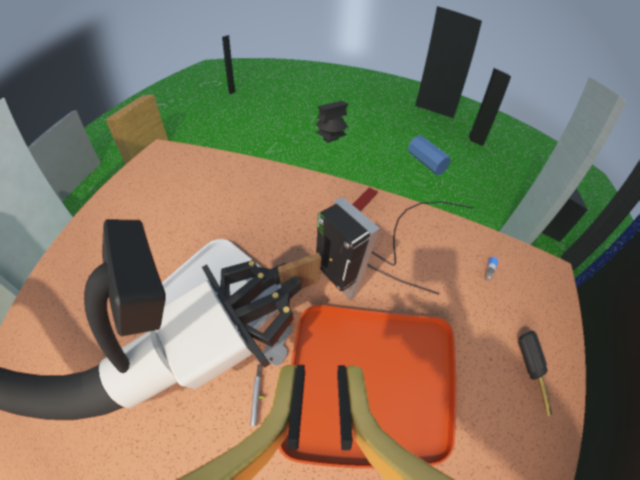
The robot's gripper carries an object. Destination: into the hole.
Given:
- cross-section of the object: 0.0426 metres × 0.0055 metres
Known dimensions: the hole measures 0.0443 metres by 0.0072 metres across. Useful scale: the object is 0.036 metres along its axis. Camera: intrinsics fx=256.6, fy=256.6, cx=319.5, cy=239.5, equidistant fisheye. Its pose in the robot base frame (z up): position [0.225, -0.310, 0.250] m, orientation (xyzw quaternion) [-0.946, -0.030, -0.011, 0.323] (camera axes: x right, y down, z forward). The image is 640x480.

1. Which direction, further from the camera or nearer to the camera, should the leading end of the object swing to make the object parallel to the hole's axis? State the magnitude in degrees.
6 degrees further

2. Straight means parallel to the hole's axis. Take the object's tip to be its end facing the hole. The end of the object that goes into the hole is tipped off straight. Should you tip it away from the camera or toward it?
away

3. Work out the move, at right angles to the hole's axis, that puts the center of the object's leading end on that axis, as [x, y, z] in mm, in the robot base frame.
[-0.1, 0.2, 15.7]

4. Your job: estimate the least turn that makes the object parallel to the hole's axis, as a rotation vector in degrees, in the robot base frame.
[0, 0, 13]

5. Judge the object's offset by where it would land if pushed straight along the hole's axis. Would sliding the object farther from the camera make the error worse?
Yes

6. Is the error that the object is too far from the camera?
Yes

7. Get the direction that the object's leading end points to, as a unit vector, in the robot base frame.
[0.88, 0.47, 0.00]
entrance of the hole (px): (325, 254)
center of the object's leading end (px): (318, 268)
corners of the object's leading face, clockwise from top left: (318, 252), (321, 257), (319, 282), (316, 277)
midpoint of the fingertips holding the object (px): (293, 275)
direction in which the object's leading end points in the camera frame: [0.90, -0.32, 0.29]
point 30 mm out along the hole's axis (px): (297, 272)
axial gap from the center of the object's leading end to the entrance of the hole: 7 mm
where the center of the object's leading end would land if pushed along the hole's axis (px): (325, 264)
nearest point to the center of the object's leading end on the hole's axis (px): (319, 258)
